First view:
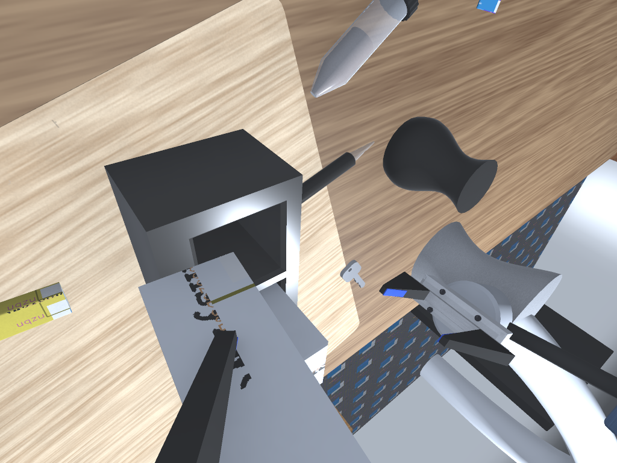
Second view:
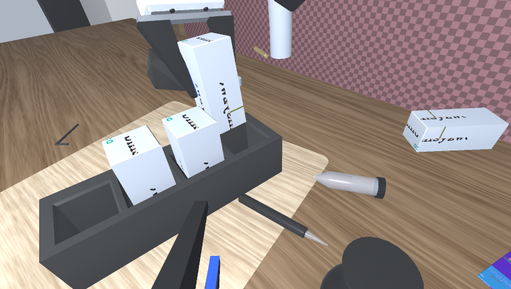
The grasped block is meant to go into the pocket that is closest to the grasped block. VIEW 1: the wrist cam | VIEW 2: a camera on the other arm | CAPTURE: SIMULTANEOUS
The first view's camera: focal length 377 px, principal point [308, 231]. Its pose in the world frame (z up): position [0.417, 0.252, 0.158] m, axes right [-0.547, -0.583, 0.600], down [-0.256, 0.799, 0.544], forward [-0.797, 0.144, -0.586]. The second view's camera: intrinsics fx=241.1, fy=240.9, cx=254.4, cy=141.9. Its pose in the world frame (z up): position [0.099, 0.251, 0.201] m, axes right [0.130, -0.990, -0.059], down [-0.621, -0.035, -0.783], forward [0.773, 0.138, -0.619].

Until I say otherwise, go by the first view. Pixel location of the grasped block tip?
[194, 296]
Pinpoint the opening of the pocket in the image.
[244, 257]
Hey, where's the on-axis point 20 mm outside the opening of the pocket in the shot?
[269, 286]
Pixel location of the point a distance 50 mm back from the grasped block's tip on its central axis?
[247, 404]
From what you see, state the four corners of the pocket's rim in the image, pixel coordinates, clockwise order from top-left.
[194, 240], [283, 205], [282, 270], [208, 307]
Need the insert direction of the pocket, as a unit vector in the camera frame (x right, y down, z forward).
[-0.60, -0.54, 0.59]
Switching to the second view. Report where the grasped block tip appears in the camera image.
[224, 123]
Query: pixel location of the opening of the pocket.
[240, 135]
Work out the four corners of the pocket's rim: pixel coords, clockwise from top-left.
[214, 134], [245, 120], [267, 136], [234, 153]
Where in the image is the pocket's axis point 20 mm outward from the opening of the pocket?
[238, 119]
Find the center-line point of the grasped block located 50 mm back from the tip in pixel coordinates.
[213, 80]
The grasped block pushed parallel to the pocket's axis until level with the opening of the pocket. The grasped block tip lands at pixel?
[224, 126]
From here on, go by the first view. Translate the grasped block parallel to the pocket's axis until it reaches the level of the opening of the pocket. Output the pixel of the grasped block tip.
[189, 289]
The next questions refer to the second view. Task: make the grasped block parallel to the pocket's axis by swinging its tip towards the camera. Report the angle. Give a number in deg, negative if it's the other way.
-3
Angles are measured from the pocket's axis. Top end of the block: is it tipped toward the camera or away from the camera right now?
away
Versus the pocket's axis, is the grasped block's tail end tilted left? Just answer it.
yes
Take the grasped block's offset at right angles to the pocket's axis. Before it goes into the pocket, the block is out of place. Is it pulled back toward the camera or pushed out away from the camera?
Pushed out
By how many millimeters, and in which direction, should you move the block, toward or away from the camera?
21.4 mm toward the camera
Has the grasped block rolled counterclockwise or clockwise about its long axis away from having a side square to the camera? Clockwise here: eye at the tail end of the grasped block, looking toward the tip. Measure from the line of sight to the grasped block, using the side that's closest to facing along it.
counterclockwise
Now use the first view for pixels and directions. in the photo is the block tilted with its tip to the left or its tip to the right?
right
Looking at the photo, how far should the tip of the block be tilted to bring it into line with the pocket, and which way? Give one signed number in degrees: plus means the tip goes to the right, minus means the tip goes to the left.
-5°
